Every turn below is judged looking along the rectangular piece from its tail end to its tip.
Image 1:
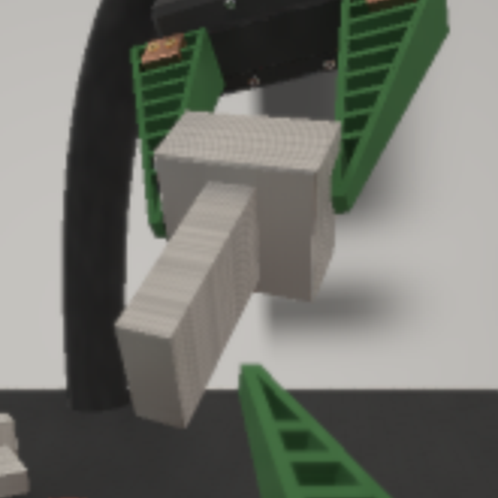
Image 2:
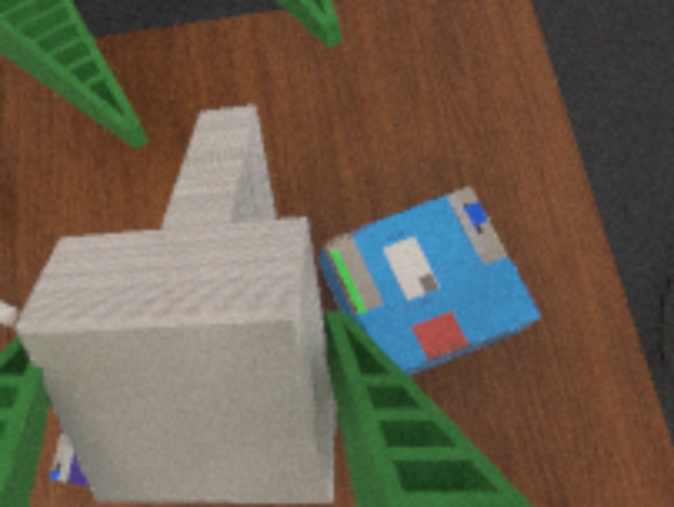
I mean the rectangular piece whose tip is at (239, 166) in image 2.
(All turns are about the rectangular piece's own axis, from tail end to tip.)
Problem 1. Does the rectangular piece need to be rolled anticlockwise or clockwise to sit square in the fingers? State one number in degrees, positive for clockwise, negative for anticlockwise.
12
